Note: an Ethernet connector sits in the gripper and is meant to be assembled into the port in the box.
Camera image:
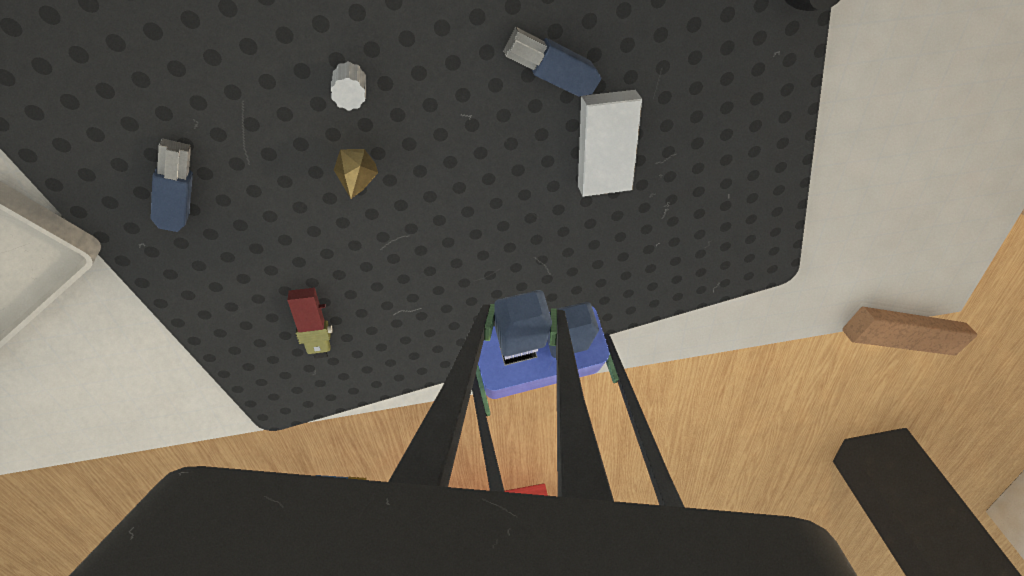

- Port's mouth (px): (518, 351)
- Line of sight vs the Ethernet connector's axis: 14°
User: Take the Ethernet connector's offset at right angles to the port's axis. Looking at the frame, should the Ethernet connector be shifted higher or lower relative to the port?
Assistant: Higher
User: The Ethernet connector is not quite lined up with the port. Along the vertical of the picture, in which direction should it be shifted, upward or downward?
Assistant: Upward
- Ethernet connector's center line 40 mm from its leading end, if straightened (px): (523, 312)
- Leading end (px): (519, 346)
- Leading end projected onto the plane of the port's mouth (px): (517, 357)
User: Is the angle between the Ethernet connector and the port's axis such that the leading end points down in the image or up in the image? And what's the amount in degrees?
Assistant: 0°
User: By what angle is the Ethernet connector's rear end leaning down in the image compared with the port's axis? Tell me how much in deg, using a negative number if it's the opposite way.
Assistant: 0
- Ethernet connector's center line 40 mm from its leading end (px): (523, 312)
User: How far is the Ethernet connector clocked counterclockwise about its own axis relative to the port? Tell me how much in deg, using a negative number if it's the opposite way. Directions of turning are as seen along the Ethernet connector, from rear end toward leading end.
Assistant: 0
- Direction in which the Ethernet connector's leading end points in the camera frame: [-0.02, 0.33, 0.94]
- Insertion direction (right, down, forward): [-0.02, 0.33, 0.94]
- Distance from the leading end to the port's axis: 2 mm
